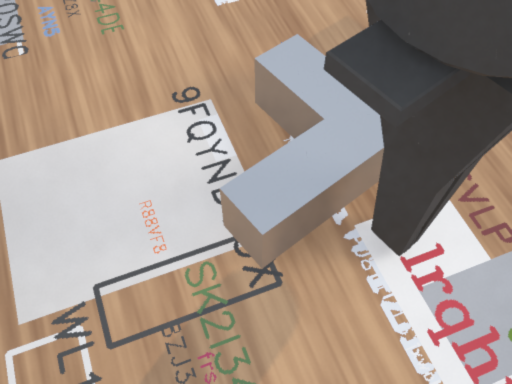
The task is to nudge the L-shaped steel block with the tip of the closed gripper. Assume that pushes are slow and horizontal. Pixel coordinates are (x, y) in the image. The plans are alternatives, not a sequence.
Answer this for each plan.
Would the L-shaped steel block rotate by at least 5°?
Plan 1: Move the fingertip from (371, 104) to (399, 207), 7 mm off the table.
Yes
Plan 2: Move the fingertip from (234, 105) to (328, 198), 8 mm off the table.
Yes
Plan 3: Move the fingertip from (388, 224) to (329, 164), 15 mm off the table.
No
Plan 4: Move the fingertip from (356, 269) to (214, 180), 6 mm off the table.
Yes
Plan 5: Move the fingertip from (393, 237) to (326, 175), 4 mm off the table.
No
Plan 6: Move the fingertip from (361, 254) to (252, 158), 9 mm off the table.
Yes
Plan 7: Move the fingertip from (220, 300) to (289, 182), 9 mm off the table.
No
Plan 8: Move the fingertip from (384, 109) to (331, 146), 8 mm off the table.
No
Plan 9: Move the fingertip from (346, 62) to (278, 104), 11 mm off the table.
Yes
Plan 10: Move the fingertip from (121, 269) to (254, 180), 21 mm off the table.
No
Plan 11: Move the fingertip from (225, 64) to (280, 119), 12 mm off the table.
No
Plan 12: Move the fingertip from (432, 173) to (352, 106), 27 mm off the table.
Yes
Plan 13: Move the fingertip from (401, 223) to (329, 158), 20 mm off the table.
No
